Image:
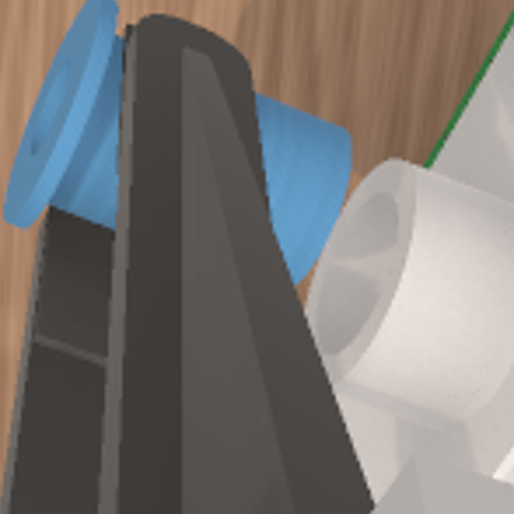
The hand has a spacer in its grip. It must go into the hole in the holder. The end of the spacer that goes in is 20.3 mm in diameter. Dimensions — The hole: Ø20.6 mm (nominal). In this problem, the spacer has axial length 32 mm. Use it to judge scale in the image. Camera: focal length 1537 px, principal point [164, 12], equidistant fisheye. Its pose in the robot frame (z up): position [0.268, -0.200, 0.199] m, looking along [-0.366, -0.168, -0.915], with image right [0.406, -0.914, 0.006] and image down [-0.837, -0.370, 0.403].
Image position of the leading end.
[309, 209]
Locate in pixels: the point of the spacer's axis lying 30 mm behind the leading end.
[68, 113]
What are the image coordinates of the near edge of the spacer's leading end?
[337, 218]
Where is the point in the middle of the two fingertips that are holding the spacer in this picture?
[143, 125]
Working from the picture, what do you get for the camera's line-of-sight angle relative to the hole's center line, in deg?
70 deg
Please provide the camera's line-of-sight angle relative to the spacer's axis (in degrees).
71 deg
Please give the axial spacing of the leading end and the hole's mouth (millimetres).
9 mm
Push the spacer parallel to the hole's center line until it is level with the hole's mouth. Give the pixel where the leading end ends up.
[378, 235]
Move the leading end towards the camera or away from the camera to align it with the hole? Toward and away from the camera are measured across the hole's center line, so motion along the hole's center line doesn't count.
away
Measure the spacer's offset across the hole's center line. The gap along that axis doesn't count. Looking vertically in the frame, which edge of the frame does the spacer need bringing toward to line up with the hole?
The bottom edge
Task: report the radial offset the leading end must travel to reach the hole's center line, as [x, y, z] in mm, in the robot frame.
[-5.8, 0.0, -0.1]
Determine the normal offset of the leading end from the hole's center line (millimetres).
6 mm
